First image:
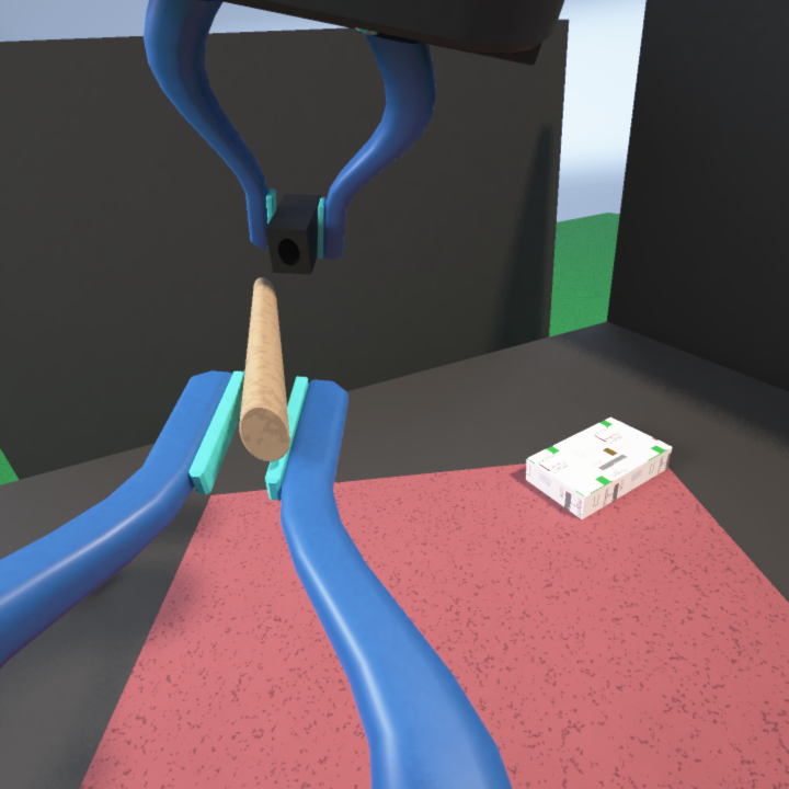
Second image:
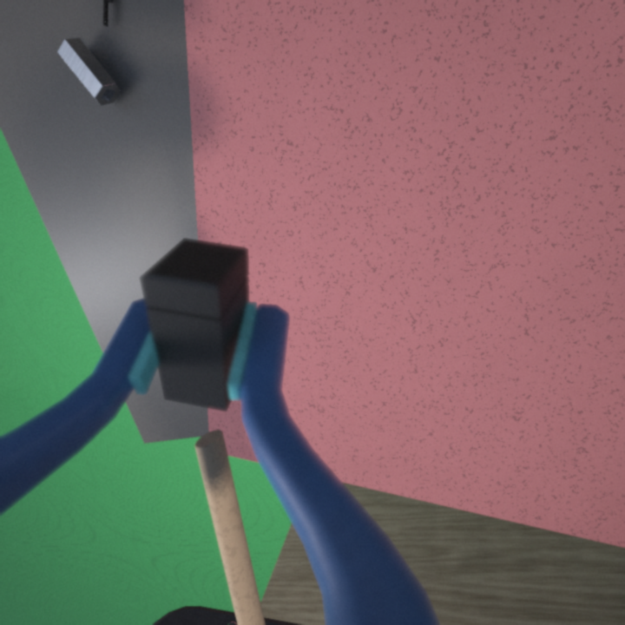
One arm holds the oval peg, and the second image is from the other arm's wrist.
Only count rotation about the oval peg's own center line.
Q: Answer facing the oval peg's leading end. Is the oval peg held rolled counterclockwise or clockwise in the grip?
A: Clockwise
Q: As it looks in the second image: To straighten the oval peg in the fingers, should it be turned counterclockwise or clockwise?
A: Counterclockwise
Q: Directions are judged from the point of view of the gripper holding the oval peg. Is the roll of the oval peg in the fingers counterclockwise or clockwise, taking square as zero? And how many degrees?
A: Counterclockwise, 20°
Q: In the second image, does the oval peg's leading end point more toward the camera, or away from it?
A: Toward
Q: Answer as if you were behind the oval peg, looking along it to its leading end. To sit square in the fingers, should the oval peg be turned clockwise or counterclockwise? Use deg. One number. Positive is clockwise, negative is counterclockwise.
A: 20
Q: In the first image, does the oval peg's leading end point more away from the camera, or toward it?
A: Away
